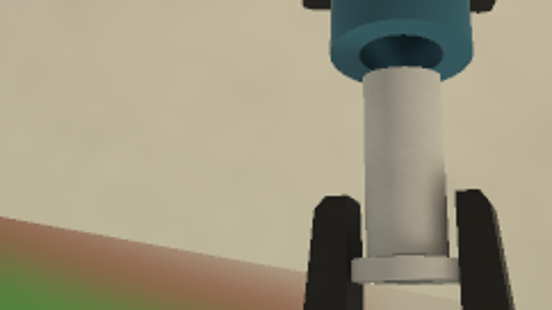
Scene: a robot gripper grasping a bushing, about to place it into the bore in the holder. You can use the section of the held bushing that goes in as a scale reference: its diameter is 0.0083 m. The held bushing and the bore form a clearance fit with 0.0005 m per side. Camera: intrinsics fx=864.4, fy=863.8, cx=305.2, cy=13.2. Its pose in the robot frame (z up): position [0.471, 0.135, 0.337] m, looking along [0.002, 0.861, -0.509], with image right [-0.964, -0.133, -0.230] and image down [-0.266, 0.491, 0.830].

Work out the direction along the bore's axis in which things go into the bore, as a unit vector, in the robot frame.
[0.20, 0.03, -0.98]
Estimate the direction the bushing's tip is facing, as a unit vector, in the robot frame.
[0.24, -0.16, -0.96]
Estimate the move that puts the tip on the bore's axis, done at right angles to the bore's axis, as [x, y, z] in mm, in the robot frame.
[-0.1, 0.2, 0.0]
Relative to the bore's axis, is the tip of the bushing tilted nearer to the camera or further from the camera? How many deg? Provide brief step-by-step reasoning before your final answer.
If it were straight, the bushing would be seen about 63° from end-on
It's seen about 74° from end-on
Its tail end leans 74 - 63 = 11° further from the camera, so its tip points nearer to the camera
Answer: Nearer, 11 degrees
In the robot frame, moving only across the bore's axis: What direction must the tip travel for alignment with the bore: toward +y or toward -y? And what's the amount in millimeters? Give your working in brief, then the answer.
Move to the right ≈ 0.0 mm, along [-0.95, -0.24, -0.20]
Move further from the camera ≈ 0.2 mm, along [-0.24, 0.97, -0.02]
y: 0.0 × -0.24 + 0.2 × 0.97 = 0.2 mm
Answer: +y, 0.2 mm
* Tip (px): (401, 78)
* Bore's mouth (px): (401, 55)
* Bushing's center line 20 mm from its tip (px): (408, 271)
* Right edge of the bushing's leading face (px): (440, 77)
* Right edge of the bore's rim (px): (443, 54)
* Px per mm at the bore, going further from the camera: 4.4
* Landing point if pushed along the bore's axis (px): (400, 55)
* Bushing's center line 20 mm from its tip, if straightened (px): (406, 264)
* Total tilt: 11 degrees
